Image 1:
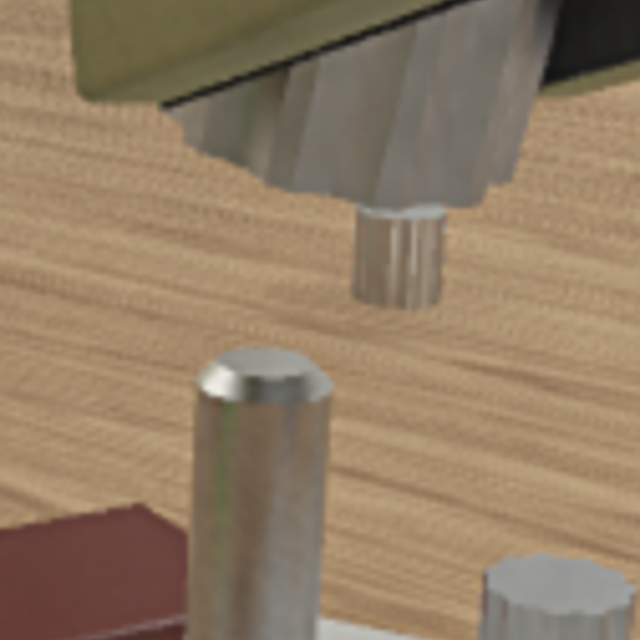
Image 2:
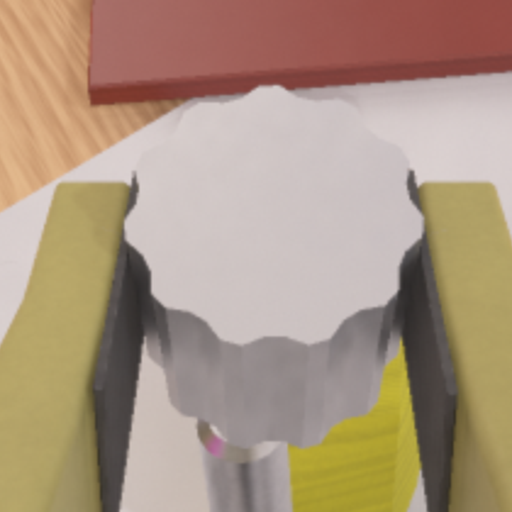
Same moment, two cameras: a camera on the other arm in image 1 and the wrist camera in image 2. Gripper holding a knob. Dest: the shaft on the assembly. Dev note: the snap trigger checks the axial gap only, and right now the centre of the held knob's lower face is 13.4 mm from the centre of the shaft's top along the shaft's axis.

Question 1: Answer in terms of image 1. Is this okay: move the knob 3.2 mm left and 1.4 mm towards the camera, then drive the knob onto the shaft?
No. Tilt the knob's top 9 deg left and 9 deg away from the camera, pivoting on its lower end. Then make that move, and push it straight on.
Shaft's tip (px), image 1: (265, 362)
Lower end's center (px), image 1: (334, 132)
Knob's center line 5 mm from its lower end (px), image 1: (354, 49)
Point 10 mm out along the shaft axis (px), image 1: (274, 193)
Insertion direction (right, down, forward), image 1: [-0.03, 0.95, 0.30]
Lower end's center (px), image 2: (271, 330)
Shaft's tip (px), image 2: (240, 416)
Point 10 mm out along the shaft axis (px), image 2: (232, 350)
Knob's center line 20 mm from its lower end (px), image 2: (272, 214)
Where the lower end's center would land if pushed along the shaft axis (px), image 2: (278, 421)
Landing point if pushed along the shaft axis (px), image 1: (320, 358)
